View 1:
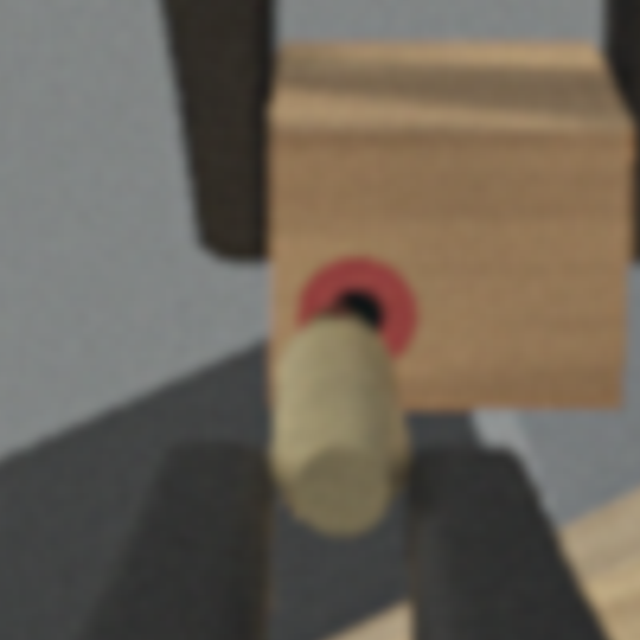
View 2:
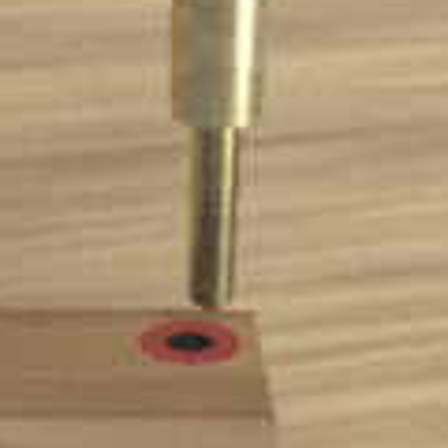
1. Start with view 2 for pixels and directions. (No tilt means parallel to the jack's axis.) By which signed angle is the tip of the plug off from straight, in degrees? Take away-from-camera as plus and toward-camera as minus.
+9°

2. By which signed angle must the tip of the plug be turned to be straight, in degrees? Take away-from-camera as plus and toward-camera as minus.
-9°

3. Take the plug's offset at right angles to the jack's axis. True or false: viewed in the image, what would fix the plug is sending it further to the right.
False

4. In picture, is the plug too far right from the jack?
Yes

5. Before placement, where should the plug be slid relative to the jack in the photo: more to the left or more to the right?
It should be slid more to the left.
